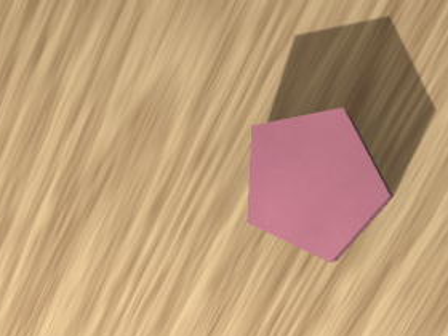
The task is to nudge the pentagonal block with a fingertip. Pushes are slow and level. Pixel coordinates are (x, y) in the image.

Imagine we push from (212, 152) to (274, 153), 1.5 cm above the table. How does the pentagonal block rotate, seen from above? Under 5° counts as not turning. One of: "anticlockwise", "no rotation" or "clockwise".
clockwise
